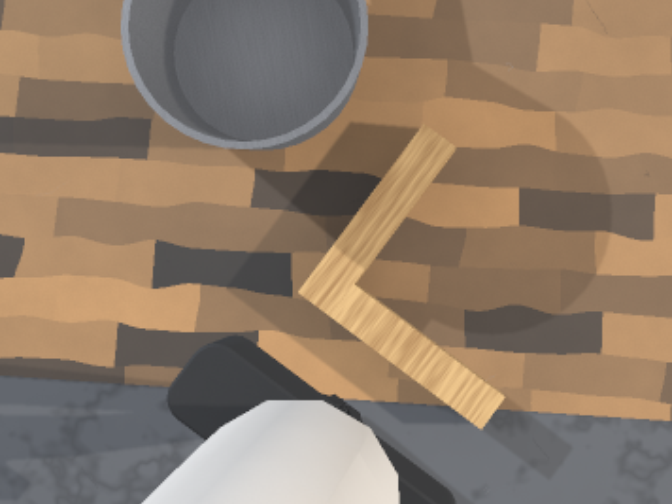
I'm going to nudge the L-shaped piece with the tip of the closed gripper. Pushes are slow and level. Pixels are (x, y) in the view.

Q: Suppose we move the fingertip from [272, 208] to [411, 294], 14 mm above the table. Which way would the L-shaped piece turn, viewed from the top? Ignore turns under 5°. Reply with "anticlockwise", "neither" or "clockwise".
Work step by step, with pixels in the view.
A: In the view, it goes mostly right.
The center of mass is at [396, 283].
The push's line passes through the center of mass.
Pushing right, through the center of mass, slides it with almost no turn.
Answer: neither
